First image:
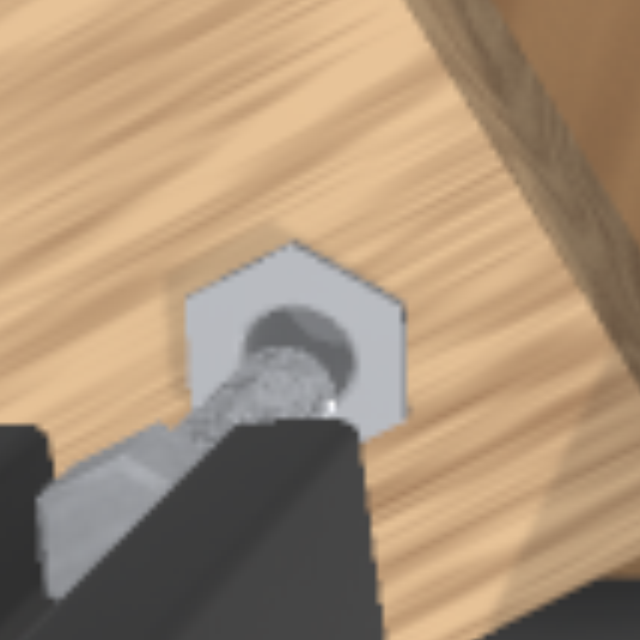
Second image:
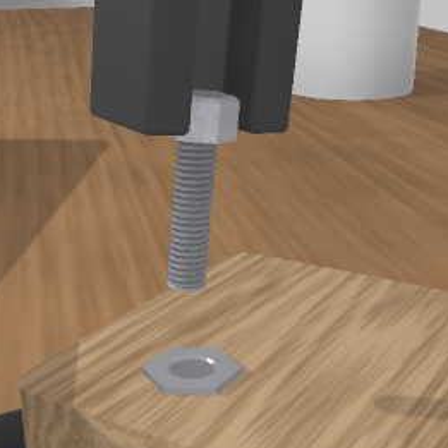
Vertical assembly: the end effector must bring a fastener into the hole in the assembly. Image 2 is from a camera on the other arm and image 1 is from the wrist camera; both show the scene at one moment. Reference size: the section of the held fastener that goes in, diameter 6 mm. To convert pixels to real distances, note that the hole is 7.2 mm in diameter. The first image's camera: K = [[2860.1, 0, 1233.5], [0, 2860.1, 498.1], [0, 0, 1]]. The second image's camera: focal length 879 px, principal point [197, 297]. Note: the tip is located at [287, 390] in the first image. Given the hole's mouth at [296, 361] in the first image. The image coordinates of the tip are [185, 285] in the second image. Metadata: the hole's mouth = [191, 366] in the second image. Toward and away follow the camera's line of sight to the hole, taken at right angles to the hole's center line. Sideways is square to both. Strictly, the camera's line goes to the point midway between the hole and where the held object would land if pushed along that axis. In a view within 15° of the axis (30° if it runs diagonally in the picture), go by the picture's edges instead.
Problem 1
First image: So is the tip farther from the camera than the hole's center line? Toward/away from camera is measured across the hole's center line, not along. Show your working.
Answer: The first image: tip at [287, 390], hole at [296, 361]
The second image: tip at [185, 285], hole at [191, 366]
Let g be the gap along the axis, d the offset away from the first image's camera, and s the offset to the right in the first image
s ≈ 0.5 mm
In the first image it looks 1.8 mm out along the axis: 0.35 g + 0.94 d = 1.8
In the second image it looks 12.0 mm out along the axis: 0.89 g + 0.45 d + 0.03 s = 12.0
Solving: g = 15.4 mm, d = -3.8 mm
Answer: No
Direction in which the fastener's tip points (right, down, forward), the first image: [-0.01, -0.34, 0.94]
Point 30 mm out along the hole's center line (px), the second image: [188, 183]
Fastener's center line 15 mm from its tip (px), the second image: [193, 187]
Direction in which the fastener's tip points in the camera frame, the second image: [-0.08, 0.94, 0.34]
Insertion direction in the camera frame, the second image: [0.01, 0.92, 0.39]
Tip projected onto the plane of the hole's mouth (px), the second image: [187, 378]
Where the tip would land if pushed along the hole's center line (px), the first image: [331, 317]
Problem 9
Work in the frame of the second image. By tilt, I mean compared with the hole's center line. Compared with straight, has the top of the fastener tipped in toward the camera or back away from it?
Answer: It has tipped 3 degrees back away from the camera.
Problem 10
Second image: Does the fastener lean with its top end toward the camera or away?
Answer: away
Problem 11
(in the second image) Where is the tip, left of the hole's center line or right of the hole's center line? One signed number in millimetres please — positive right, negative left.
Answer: -0.7
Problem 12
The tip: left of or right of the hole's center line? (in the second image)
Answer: Left
